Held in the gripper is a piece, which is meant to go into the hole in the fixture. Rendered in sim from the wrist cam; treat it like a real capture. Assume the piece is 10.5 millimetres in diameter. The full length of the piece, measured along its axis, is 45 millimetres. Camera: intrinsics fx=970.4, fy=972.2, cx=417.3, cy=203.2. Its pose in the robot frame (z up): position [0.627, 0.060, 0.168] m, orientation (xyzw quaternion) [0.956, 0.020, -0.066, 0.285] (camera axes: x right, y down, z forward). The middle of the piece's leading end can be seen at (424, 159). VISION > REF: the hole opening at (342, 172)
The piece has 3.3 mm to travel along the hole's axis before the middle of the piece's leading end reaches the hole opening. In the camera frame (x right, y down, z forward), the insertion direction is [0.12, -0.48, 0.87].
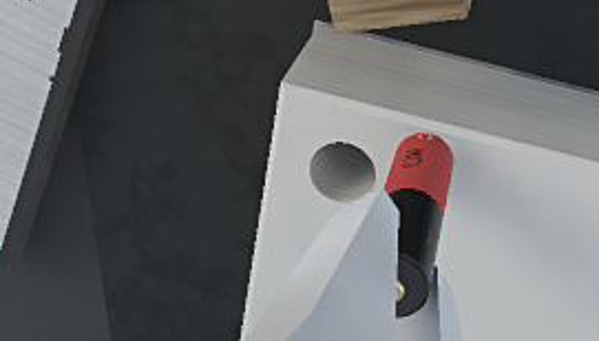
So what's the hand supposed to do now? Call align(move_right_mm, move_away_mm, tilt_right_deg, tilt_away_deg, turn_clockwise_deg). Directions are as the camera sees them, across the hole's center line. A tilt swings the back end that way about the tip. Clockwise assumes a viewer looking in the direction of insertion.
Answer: align(-13.2, 9.8, 0, 3, 0)

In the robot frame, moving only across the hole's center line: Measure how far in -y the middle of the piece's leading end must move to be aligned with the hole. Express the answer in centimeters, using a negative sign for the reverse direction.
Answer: 0.54

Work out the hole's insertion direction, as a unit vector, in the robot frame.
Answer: [-0.02, -0.08, -1.00]

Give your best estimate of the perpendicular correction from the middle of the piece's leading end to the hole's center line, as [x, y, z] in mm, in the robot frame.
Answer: [-15.5, -5.4, 0.7]

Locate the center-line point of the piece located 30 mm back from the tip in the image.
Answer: (403, 239)

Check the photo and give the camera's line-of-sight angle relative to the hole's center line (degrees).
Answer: 29 degrees

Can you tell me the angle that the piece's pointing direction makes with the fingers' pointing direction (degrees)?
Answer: 6 degrees

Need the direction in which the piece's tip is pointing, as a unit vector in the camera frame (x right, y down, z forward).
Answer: [0.11, -0.43, 0.89]

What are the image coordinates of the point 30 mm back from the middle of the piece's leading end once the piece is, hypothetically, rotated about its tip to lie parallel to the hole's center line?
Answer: (401, 247)

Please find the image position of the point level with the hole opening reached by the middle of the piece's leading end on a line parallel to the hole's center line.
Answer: (426, 151)
